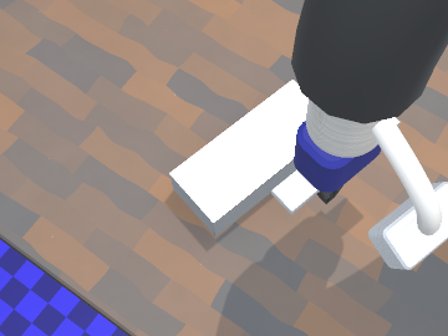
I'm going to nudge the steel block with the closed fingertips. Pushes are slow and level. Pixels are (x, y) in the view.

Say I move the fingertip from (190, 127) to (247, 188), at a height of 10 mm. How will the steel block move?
It slides, and turns counterclockwise by about 30° (seen from above).
